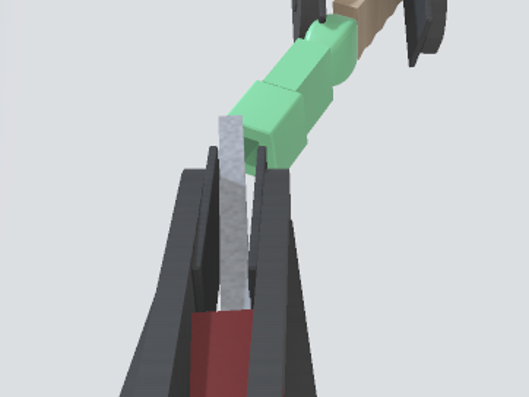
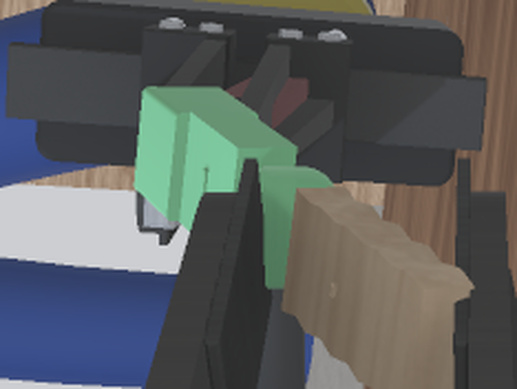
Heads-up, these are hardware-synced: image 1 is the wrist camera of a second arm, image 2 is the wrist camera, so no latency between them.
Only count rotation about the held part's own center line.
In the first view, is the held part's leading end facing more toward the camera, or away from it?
toward

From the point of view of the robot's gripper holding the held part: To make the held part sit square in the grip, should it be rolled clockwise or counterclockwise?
counterclockwise

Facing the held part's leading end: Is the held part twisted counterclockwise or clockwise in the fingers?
counterclockwise

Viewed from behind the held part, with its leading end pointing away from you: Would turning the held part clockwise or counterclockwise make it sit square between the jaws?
counterclockwise

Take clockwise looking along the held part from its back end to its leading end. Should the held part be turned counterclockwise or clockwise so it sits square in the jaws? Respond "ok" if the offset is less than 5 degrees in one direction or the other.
counterclockwise
